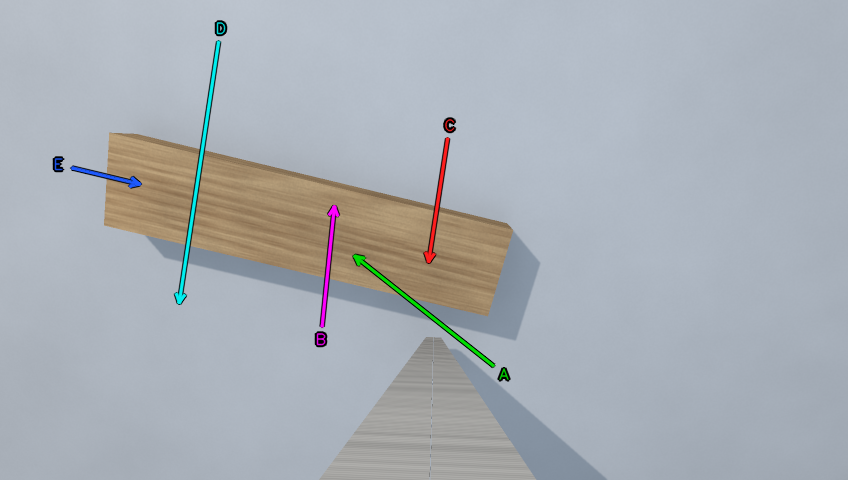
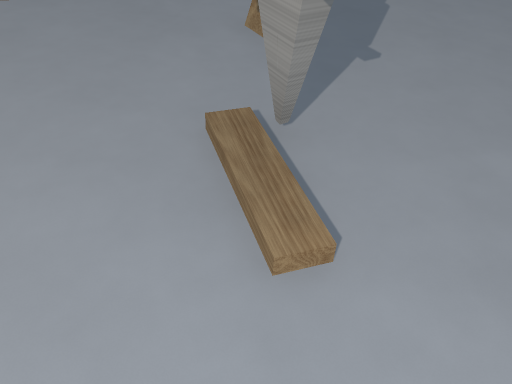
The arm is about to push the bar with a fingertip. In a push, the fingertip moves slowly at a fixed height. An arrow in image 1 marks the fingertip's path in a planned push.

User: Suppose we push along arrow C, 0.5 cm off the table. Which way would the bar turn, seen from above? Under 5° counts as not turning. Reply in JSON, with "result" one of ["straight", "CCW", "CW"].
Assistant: {"result": "CW"}

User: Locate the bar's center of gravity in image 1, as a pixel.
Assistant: (310, 224)
